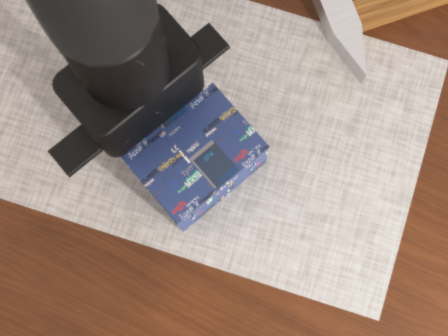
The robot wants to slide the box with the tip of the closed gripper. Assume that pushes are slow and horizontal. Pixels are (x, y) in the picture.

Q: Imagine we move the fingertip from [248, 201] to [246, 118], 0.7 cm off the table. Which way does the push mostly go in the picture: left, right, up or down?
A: up

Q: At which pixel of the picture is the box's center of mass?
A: [197, 159]

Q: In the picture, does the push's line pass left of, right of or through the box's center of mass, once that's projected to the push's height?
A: Right of it

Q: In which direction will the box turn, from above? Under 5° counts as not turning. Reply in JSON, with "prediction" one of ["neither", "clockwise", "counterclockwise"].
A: {"prediction": "counterclockwise"}
